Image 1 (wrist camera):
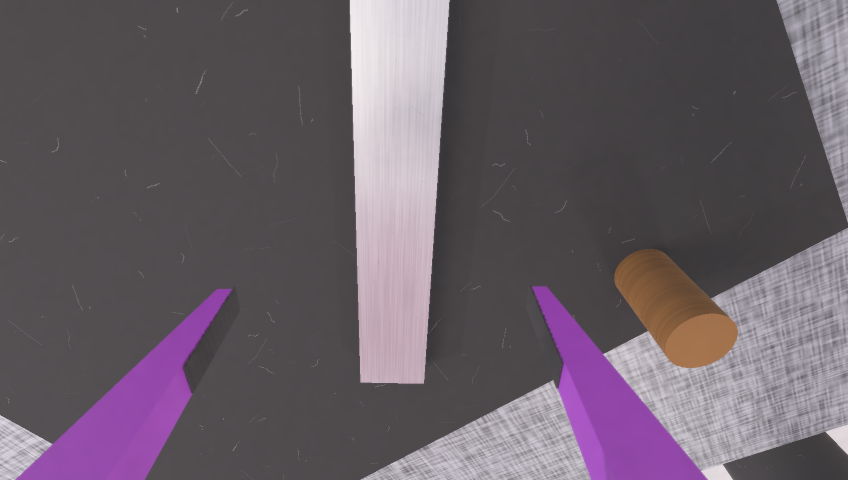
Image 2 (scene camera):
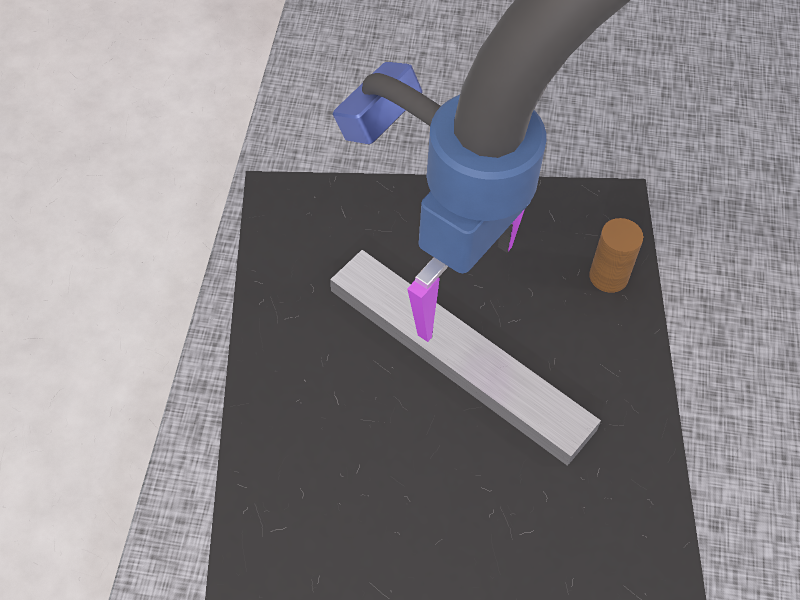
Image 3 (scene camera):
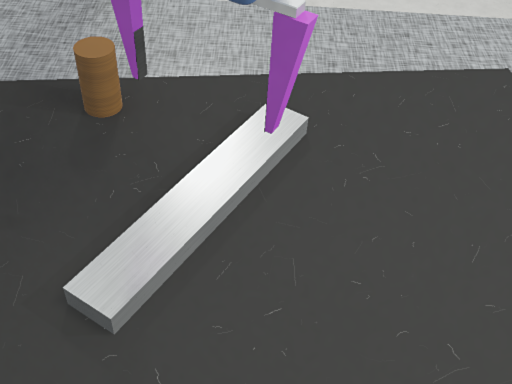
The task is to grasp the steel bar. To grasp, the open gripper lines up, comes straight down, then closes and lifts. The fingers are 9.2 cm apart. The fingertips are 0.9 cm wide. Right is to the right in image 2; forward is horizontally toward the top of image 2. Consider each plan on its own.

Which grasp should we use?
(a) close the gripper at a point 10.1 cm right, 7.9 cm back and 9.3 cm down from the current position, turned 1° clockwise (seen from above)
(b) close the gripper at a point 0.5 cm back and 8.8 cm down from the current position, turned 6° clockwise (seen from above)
(b)

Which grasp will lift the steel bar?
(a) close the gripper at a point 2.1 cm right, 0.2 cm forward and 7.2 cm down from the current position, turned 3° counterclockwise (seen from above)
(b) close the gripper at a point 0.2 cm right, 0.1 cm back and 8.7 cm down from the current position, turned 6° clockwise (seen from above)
(b)

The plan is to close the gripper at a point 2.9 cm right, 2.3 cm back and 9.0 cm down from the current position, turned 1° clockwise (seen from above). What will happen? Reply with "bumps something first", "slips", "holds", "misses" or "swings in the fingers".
swings in the fingers

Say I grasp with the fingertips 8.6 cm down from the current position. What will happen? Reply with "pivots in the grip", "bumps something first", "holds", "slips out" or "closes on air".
holds

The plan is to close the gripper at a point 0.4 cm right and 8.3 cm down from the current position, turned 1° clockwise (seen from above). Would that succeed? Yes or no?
Yes

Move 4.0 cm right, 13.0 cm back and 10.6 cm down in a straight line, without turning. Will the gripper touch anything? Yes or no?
Yes

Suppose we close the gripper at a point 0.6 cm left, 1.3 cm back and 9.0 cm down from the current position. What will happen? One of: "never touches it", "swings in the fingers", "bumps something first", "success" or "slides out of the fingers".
success

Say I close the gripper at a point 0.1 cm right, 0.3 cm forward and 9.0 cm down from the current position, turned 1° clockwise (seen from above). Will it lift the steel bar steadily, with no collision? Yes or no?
Yes
